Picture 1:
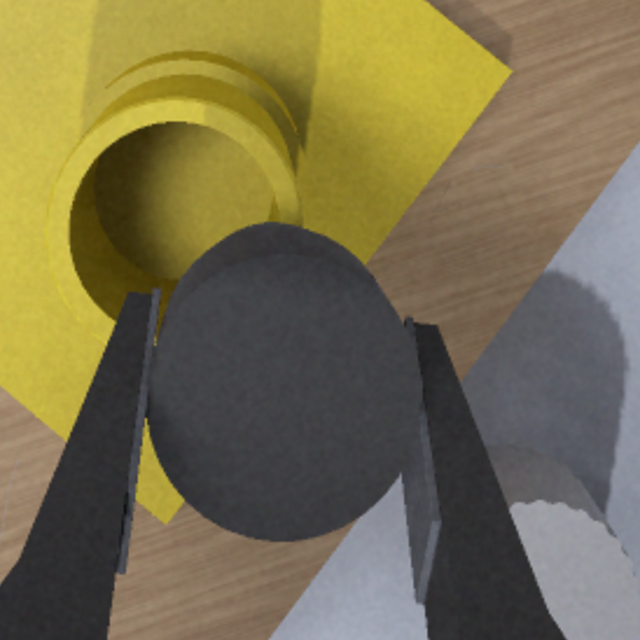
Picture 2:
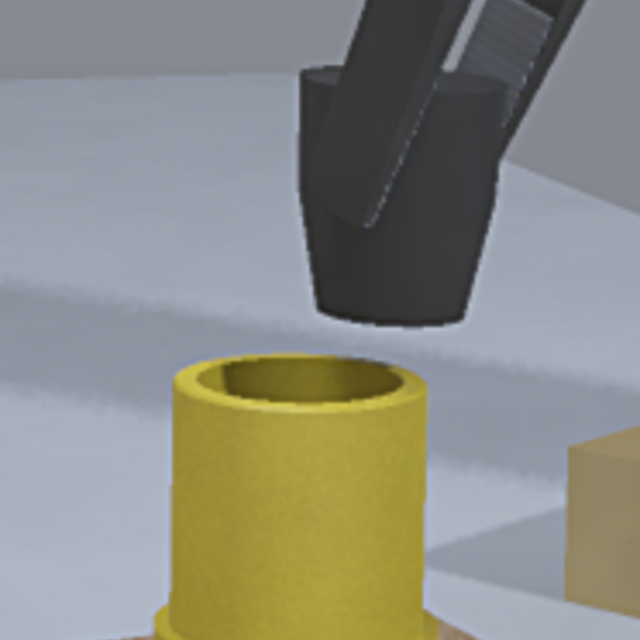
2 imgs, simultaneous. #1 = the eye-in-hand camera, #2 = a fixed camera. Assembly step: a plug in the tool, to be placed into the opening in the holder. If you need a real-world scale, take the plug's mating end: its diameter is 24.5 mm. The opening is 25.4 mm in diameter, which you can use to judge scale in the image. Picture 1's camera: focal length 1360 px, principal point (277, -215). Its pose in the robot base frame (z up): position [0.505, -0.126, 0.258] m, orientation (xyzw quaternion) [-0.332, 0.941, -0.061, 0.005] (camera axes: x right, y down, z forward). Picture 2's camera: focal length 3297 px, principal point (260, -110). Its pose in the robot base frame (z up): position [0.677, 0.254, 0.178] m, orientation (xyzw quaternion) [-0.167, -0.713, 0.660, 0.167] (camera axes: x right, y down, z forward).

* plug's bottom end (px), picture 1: (271, 304)
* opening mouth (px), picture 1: (174, 229)
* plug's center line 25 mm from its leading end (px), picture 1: (282, 381)
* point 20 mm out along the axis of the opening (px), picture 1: (166, 268)
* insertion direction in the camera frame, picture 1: [-0.03, 0.12, 0.99]
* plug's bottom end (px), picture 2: (390, 312)
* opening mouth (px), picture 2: (300, 379)
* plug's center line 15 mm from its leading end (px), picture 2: (397, 192)
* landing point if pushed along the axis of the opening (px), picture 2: (389, 367)
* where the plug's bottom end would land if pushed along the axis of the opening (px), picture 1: (269, 289)
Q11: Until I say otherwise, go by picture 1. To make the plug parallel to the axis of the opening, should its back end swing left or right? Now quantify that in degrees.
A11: left, 1°
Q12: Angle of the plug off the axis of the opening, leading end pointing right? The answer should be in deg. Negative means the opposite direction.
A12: -1
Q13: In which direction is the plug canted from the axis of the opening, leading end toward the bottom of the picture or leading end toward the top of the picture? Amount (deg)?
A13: up, 2°
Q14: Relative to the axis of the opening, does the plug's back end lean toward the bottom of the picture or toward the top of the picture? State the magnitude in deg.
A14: down, 2°
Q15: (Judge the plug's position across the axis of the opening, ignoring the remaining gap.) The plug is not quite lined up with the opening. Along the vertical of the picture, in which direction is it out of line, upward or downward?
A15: Downward
